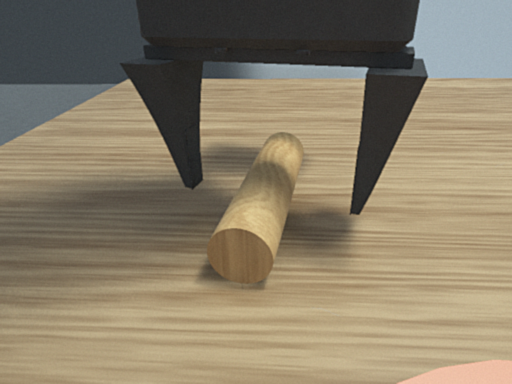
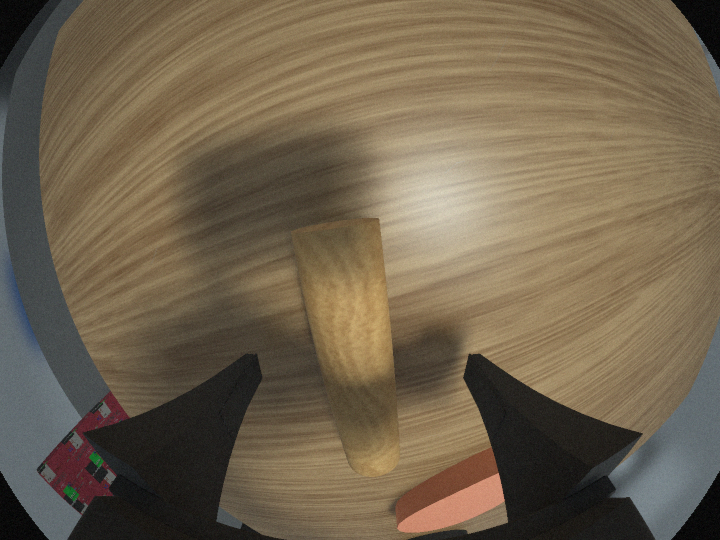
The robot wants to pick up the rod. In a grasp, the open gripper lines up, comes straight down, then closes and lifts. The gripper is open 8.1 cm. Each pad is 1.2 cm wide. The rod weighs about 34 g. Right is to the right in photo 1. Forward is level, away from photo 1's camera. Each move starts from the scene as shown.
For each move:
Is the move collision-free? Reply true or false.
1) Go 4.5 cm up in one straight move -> true
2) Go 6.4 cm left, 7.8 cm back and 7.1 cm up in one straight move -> true
